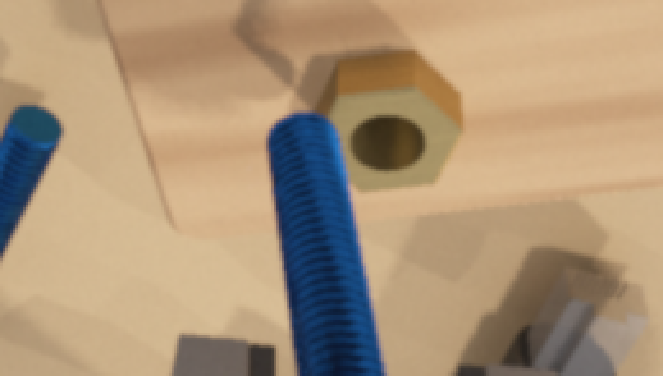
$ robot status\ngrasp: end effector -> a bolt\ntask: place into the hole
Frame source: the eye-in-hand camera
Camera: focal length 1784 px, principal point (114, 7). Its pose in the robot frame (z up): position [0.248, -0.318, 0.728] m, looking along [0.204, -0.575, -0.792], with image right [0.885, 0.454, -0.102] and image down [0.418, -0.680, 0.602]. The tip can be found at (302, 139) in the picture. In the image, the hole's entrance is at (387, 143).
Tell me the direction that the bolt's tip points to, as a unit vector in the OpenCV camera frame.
[-0.01, -0.52, 0.85]
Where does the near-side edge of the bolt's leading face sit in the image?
(301, 109)
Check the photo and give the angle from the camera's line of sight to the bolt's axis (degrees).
36 degrees
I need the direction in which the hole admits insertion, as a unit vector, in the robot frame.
[0.00, 0.00, -1.00]
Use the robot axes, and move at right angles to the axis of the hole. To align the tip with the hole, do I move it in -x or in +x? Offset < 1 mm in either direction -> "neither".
+x
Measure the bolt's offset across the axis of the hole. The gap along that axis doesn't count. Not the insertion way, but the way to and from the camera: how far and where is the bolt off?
3 mm too close to the camera
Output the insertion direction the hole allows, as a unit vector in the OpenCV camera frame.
[0.10, -0.60, 0.79]
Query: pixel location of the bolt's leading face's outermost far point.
(303, 168)
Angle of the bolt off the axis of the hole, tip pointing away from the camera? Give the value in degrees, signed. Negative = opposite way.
5
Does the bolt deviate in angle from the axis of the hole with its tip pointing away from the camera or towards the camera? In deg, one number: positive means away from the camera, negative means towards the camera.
5
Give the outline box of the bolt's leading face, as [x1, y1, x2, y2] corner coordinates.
[266, 109, 338, 168]
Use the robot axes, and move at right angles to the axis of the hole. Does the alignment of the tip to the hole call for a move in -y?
no
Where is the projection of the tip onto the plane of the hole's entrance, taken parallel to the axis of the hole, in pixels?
(302, 120)
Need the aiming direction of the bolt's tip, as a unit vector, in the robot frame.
[-0.05, -0.14, -0.99]
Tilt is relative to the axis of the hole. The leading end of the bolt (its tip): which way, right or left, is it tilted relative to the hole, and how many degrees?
Left, 7°
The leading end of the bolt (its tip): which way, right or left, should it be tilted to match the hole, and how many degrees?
Right, 7°
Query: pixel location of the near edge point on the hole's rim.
(388, 114)
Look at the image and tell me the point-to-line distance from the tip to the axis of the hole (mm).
10 mm
